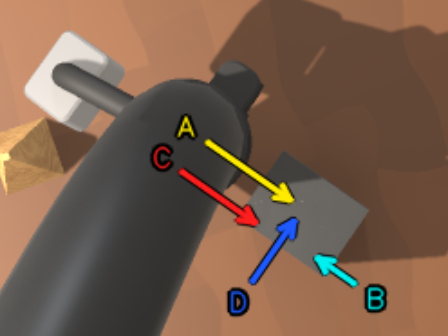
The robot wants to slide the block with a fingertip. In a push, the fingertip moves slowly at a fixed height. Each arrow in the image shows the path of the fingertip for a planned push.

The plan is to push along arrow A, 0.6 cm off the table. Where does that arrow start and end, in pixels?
From (208, 142) to (290, 199)

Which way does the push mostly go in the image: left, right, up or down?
right

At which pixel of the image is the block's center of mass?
(302, 210)

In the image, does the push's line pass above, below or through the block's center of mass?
Through it

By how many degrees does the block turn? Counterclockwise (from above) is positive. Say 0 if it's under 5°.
0
